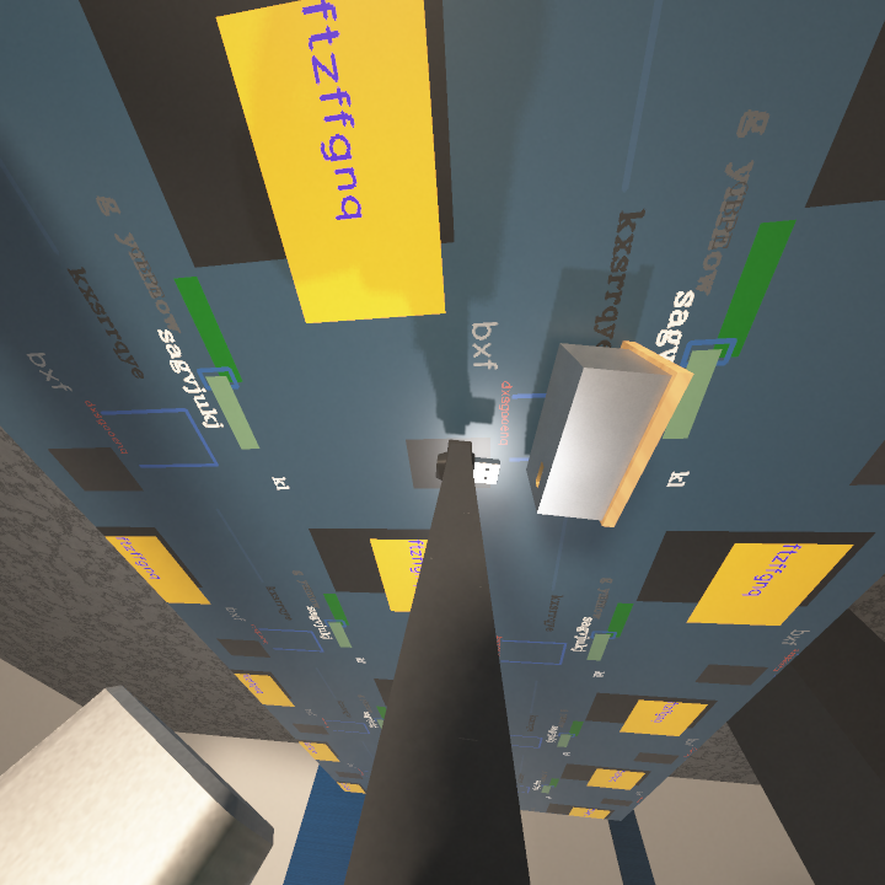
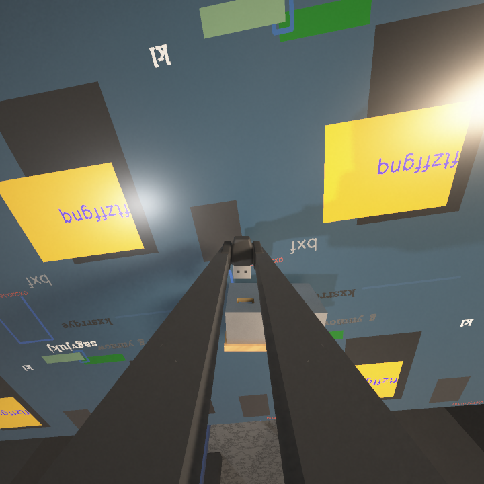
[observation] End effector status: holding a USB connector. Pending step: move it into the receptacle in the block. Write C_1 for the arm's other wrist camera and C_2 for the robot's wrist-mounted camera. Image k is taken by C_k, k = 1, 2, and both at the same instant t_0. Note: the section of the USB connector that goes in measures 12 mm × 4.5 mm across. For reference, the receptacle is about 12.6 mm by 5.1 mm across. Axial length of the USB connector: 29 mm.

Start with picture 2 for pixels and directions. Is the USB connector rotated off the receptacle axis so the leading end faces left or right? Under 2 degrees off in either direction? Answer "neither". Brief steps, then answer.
Leading end at [241, 277]
20 mm back along its center line: [242, 251]
If it were straight, that would be at [241, 251]
The difference has a component of 0.0 px right
At about 1.51 px/mm, that's 0.0 / 1.51 = 0.0 mm
Its tail end leans asin(0.0 / 20) = 0° that way
Answer: neither

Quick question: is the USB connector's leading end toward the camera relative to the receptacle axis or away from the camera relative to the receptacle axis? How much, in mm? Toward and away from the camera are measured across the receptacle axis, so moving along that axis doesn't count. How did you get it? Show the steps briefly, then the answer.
Picture 2: leading end at [241, 277], receptacle at [245, 300]
Picture 1: leading end at [498, 472], receptacle at [539, 474]
Let g be the gap along the axis, d the offset away from picture 2's camera, and s the offset to the right in picture 2
s ≈ -2.7 mm
In picture 2 it looks 15.7 mm out along the axis: 0.77 g + 0.64 d + 0.01 s = 15.7
In picture 1 it looks 0.8 mm across the axis (down is positive): -0.6 d - 0.8 s = 0.8
Solving: g = 18.5 mm, d = 2.3 mm
Answer: away, 2.3 mm

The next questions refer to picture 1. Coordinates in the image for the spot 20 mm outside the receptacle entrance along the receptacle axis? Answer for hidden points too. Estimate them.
[496, 470]

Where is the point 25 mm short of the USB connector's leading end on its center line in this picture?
[446, 466]

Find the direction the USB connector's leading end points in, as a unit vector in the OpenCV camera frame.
[0.99, 0.10, -0.03]

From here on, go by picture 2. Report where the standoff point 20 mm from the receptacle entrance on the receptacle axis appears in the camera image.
[245, 277]

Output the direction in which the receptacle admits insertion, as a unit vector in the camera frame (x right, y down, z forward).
[0.00, 0.94, 0.35]

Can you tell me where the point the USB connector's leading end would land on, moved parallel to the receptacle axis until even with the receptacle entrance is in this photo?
[241, 298]

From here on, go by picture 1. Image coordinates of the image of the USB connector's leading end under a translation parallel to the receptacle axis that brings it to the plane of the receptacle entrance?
[537, 476]
